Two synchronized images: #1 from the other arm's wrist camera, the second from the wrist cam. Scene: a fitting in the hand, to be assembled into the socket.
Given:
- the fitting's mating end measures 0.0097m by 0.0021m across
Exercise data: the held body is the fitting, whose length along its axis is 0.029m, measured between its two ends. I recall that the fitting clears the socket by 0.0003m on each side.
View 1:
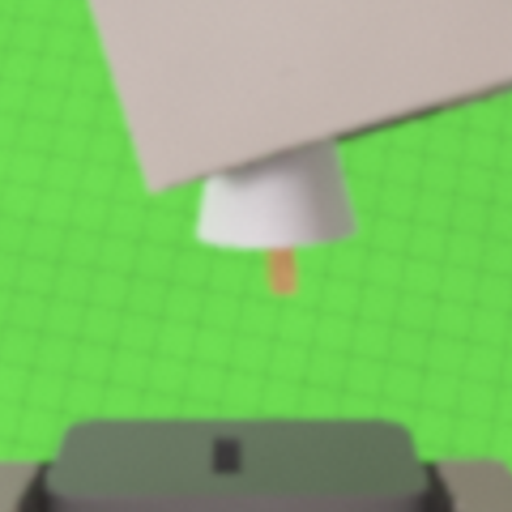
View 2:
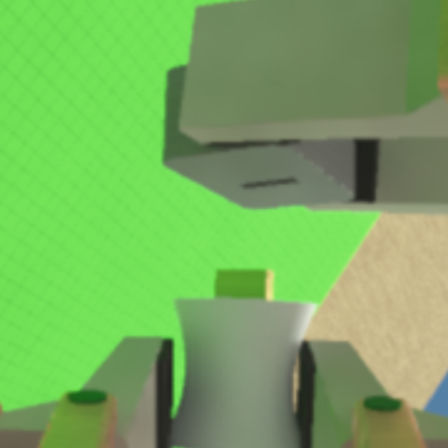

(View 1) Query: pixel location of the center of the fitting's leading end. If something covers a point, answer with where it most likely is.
(280, 287)

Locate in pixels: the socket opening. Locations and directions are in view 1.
(226, 454)

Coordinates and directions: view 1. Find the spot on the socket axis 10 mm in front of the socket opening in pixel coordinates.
(226, 352)

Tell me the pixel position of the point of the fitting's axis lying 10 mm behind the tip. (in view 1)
(274, 179)

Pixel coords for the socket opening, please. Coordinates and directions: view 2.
(268, 183)

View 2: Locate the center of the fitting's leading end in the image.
(244, 269)

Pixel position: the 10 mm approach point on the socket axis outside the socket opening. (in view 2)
(268, 240)

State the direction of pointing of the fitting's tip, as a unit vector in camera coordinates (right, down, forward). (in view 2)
[0.06, -1.00, 0.04]

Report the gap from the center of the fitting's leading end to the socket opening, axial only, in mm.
16 mm

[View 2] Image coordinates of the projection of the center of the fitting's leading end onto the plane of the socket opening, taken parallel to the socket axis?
(245, 176)

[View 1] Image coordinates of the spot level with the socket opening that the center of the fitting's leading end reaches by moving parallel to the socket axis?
(279, 448)

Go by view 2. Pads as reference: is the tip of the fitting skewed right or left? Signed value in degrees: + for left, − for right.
-2

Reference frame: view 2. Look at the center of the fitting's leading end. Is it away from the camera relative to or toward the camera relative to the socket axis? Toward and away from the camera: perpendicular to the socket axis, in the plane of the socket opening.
toward

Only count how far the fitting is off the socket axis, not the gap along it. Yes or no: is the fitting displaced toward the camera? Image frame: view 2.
Yes

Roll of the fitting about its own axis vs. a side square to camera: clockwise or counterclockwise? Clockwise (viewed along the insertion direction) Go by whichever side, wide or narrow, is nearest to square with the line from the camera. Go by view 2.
counterclockwise

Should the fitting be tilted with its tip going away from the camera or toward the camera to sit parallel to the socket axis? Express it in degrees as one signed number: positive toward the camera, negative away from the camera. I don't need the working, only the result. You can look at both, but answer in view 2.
-5

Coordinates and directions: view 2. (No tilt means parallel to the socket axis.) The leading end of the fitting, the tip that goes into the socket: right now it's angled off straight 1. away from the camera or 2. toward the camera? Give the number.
2

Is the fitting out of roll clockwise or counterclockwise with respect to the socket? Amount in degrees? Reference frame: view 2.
counterclockwise, 4°

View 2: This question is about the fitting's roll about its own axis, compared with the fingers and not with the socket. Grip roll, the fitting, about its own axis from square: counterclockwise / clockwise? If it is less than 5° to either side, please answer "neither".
counterclockwise
